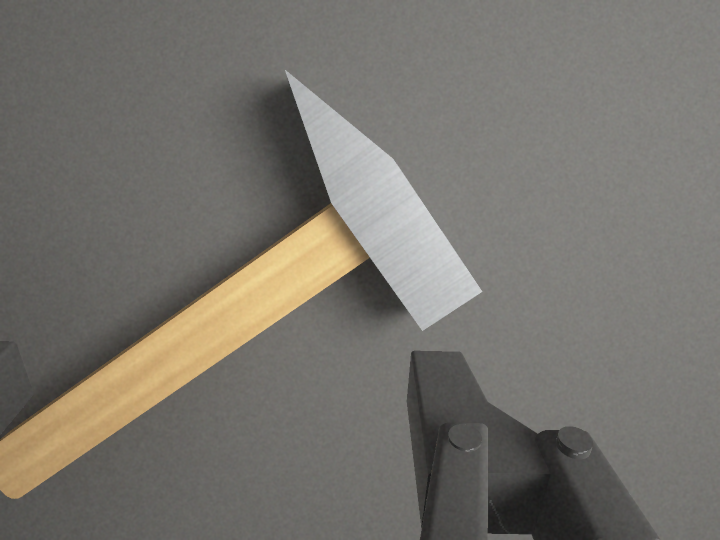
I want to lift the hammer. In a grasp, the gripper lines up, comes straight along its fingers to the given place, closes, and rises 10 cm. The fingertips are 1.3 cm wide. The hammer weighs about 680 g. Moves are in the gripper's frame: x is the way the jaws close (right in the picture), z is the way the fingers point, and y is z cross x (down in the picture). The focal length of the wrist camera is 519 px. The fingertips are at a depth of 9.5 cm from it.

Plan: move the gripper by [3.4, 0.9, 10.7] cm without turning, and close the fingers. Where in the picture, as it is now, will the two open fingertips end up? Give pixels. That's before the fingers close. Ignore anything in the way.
[287, 209] and [474, 214]

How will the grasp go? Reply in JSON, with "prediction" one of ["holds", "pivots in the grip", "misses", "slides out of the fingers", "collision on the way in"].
{"prediction": "misses"}

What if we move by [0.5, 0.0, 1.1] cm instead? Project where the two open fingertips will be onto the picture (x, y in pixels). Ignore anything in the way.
[82, 335] and [429, 343]
